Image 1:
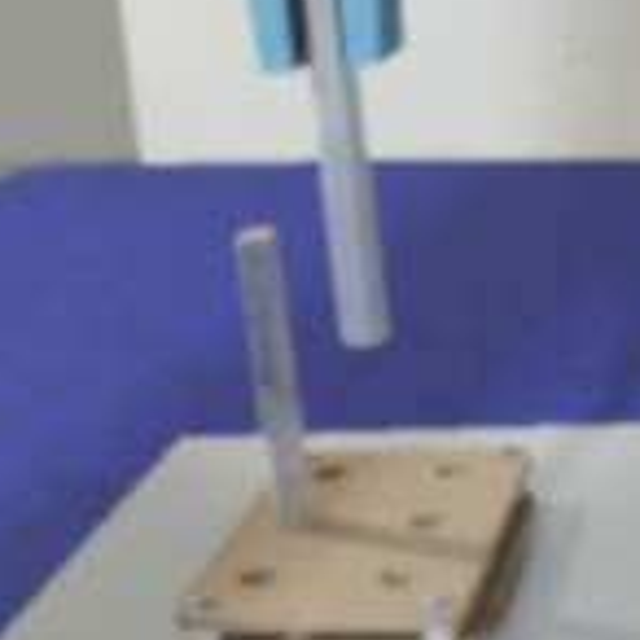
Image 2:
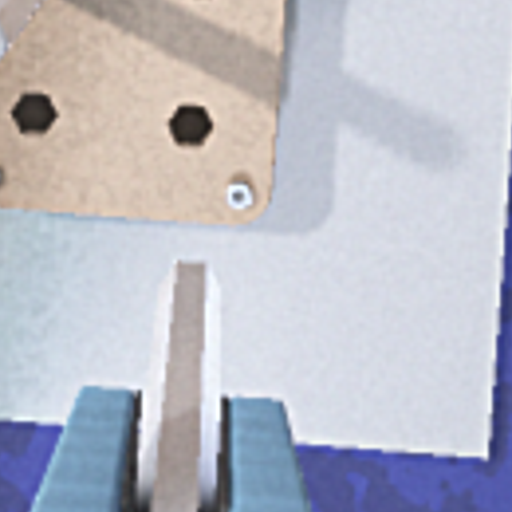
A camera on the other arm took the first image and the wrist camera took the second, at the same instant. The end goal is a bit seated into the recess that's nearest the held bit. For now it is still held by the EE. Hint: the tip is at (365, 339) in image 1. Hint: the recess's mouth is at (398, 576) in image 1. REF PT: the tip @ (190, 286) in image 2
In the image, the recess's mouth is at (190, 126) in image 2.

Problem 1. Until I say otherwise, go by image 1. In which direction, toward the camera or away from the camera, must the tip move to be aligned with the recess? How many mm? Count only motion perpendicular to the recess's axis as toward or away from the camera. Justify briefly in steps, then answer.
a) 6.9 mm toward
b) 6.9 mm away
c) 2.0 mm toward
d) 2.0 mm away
Image 1: tip at (365, 339), recess at (398, 576)
Image 2: tip at (190, 286), recess at (190, 126)
Let g be the gap along the axis, d the offset away from image 1's camera, and s the offset to the right in image 1
s ≈ -0.4 mm
In image 1 it looks 38.1 mm out along the axis: 0.91 g + 0.41 d = 38.1
In image 2 it looks 19.5 mm out along the axis: 0.29 g - 0.92 d - 0.28 s = 19.5
Solving: g = 45.0 mm, d = -6.9 mm
So: b
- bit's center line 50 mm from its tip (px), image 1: (329, 30)
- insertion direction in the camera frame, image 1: [0.07, 0.92, 0.37]
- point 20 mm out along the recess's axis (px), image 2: (187, 166)
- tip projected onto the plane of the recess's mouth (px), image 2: (197, 169)
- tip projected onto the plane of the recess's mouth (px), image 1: (398, 593)
